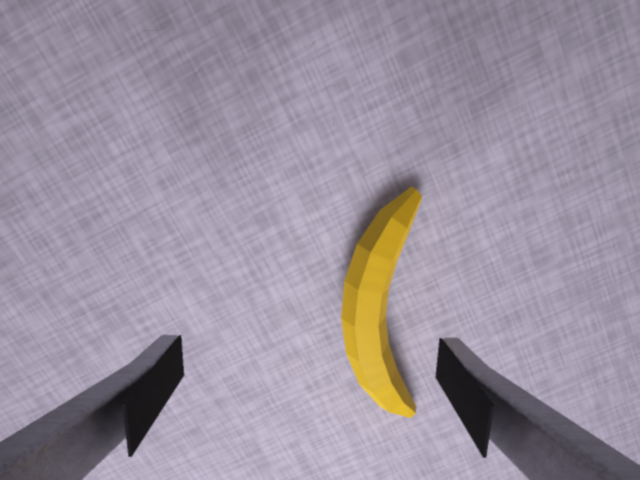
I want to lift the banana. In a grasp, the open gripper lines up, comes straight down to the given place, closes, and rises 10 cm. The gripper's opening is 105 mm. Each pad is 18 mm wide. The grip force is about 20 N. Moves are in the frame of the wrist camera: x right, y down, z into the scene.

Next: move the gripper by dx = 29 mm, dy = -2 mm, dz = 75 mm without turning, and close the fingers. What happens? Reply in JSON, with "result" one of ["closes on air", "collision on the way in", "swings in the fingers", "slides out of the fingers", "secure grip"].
{"result": "secure grip"}

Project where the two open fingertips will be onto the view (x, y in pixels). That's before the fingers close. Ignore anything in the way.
[278, 310] and [439, 312]
